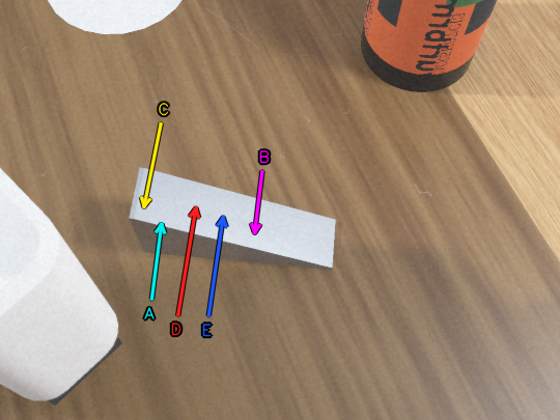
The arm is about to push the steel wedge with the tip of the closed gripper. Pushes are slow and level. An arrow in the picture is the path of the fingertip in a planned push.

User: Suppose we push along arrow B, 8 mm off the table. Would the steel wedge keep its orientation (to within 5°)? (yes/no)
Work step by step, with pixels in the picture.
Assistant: The push goes from (262, 171) to (254, 232).
In the picture, it goes mostly down.
The center of mass is at (212, 223).
The push's line passes right of the center of mass.
Pushing down, right of the center of mass, turns it clockwise.
Answer: no
